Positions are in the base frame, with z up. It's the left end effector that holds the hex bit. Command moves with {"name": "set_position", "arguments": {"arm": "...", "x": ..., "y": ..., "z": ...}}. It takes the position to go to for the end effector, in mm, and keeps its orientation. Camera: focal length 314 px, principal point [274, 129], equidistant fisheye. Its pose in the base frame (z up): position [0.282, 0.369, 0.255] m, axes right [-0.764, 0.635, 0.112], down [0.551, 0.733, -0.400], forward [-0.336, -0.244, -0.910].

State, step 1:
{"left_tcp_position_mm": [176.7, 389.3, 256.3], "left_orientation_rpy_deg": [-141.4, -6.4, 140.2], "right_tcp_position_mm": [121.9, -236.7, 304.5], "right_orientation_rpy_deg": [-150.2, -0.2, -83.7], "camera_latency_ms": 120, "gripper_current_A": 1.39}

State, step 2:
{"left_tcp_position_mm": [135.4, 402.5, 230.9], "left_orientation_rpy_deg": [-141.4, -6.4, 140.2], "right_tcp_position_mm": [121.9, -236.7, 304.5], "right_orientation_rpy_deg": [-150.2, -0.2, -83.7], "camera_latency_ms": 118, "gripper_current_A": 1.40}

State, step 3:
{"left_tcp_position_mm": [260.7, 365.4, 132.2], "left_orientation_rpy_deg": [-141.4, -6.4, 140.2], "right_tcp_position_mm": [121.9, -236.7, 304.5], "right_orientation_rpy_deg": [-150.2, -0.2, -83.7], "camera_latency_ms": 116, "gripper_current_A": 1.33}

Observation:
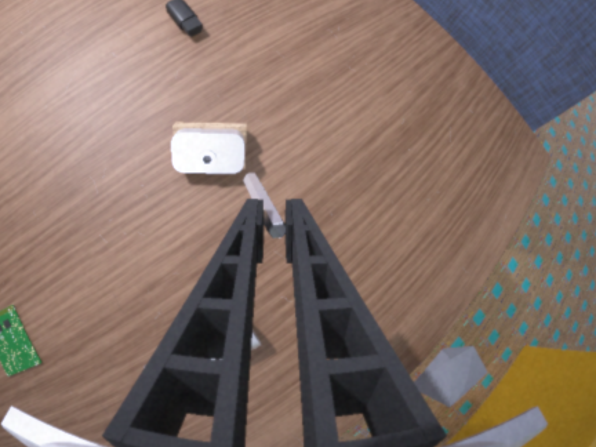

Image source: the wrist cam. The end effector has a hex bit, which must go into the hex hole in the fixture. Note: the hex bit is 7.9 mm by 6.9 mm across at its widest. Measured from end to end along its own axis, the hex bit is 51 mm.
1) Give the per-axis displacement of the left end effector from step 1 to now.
[84.0, -23.9, -124.1]
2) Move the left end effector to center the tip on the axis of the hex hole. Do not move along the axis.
{"name": "set_position", "arguments": {"arm": "left", "x": 294.3, "y": 358.5, "z": 120.1}}
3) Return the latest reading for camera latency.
116 ms
